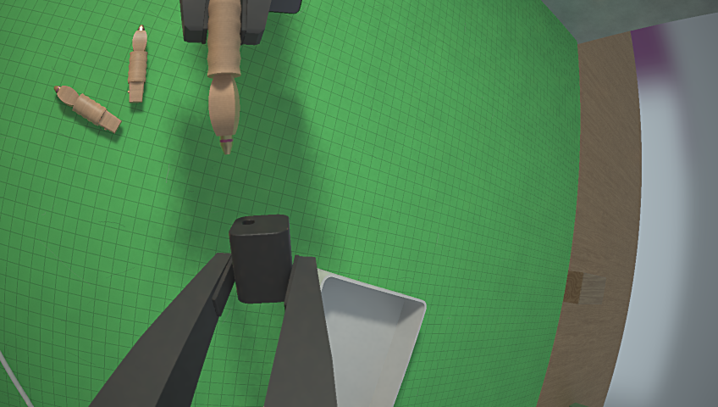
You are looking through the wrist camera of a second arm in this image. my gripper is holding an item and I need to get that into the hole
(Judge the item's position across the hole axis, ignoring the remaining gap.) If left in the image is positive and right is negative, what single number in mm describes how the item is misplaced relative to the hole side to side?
+6 mm
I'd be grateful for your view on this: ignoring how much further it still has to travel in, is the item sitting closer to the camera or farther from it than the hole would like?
closer
